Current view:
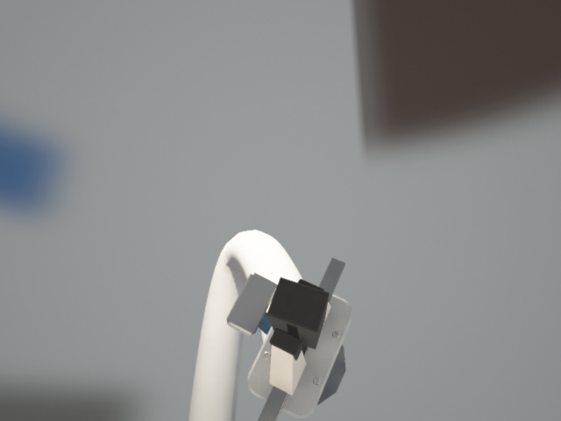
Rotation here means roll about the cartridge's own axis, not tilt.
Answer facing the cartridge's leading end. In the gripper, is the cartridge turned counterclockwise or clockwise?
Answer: counterclockwise
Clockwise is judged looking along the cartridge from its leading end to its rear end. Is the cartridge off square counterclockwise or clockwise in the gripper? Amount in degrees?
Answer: 6.5 degrees counterclockwise
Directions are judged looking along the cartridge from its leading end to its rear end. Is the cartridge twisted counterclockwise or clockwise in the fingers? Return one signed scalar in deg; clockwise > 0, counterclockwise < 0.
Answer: -6.5
